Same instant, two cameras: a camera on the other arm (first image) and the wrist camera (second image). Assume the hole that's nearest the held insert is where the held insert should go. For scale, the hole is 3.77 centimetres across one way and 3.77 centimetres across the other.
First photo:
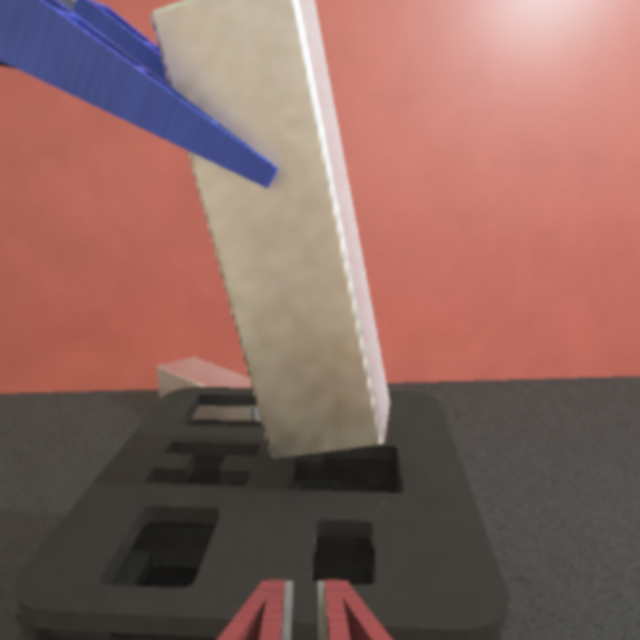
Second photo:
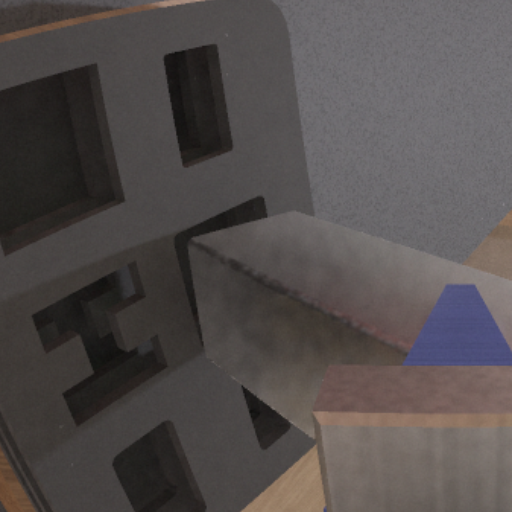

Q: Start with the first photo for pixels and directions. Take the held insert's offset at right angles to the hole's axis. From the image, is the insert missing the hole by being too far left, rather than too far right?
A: Yes
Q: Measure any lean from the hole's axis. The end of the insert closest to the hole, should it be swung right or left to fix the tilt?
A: It should be swung left.
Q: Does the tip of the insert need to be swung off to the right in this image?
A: No.
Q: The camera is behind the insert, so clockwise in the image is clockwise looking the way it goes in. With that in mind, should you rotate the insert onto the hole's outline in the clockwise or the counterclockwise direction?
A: Rotate it in the counterclockwise direction.
